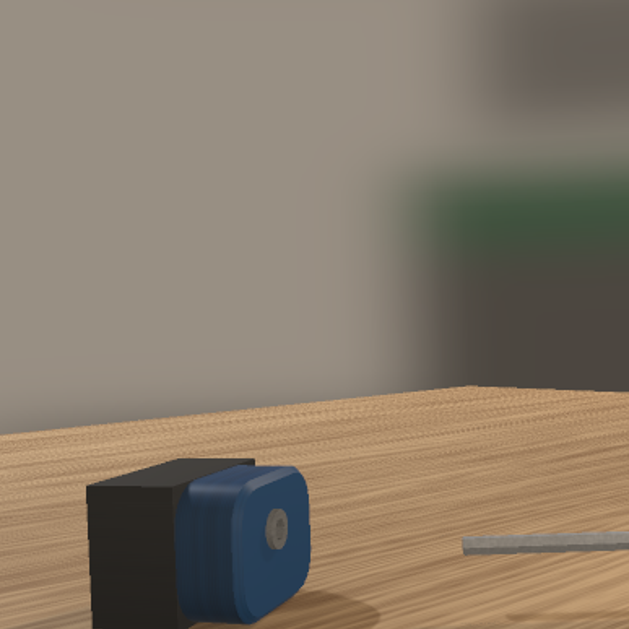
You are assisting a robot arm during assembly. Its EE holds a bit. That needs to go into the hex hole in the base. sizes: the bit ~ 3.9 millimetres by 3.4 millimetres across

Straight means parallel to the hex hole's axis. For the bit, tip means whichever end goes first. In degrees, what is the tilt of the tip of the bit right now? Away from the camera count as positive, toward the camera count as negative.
-16°
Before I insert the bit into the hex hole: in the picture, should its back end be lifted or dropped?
Dropped
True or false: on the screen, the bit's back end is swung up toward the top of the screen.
True
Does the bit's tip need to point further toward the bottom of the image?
No
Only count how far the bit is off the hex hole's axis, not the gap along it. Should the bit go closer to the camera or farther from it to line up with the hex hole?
Closer
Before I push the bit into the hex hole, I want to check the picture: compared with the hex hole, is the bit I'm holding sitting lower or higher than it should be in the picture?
lower
